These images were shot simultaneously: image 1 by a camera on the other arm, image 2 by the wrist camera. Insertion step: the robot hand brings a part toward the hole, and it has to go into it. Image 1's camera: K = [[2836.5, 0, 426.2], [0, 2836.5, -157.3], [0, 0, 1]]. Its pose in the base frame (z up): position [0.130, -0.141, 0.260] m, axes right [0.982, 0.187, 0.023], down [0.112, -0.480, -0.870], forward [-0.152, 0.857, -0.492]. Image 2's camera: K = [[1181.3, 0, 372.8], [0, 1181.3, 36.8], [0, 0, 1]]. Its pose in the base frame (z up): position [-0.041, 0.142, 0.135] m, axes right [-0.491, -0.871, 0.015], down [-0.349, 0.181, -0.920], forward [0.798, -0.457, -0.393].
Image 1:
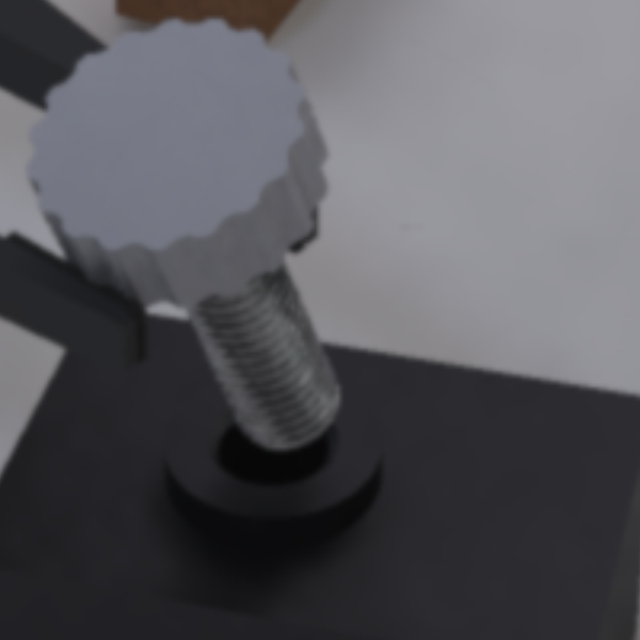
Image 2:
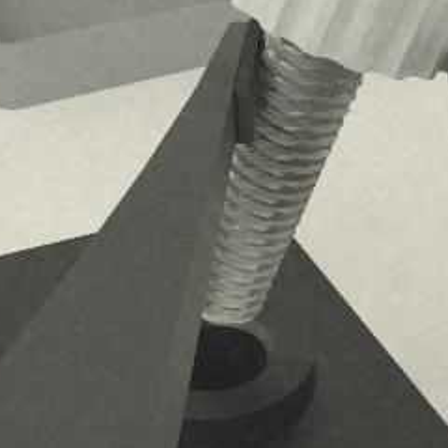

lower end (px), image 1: (289, 405)
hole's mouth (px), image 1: (273, 440)
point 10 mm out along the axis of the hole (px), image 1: (273, 372)
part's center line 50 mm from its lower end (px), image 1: (167, 136)
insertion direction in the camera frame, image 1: [-0.02, 0.87, 0.49]
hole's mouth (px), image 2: (215, 350)
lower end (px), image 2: (215, 295)
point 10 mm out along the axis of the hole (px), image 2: (212, 283)
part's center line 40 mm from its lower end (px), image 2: (333, 17)
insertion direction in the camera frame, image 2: [-0.02, 0.92, 0.39]
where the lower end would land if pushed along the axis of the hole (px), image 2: (217, 338)
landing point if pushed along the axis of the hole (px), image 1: (289, 450)
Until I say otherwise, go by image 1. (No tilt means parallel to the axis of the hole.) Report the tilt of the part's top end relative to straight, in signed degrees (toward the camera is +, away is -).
+16.3°
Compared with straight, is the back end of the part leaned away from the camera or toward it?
Toward the camera
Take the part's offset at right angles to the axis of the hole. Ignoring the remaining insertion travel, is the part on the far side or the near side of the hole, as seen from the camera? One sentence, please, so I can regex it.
It is on the near side.
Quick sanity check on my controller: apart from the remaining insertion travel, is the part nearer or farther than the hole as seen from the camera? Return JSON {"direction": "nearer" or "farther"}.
{"direction": "nearer"}
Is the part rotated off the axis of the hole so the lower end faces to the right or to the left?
right
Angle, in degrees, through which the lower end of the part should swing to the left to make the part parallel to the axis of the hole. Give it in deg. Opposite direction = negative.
14.0
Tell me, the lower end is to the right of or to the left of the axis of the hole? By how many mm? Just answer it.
right, 1.8 mm
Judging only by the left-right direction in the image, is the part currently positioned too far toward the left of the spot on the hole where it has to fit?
No
